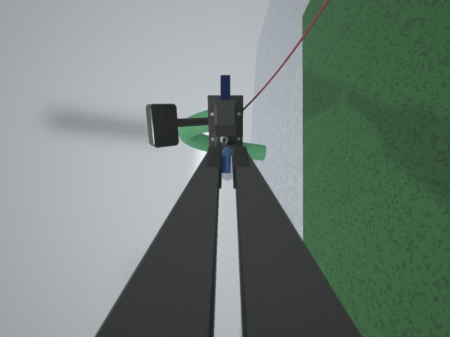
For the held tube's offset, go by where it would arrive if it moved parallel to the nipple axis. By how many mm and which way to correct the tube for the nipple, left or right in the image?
2 mm left
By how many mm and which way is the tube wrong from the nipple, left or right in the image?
2 mm right
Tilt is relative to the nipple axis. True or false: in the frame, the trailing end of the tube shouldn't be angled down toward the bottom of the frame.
True
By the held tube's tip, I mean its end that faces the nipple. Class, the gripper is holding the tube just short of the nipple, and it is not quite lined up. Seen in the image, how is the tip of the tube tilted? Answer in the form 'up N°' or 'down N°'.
up 18°
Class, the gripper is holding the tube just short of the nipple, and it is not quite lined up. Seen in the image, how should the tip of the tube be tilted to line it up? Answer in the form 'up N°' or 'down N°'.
down 18°
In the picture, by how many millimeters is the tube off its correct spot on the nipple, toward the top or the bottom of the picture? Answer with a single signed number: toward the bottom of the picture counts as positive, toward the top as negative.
+3 mm
